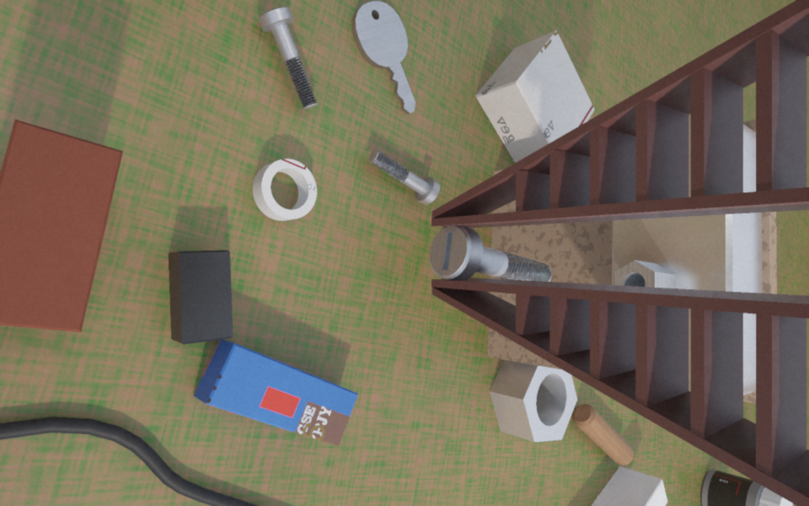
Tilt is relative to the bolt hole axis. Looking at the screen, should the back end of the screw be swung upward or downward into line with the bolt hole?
downward

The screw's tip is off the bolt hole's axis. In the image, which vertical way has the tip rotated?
Down
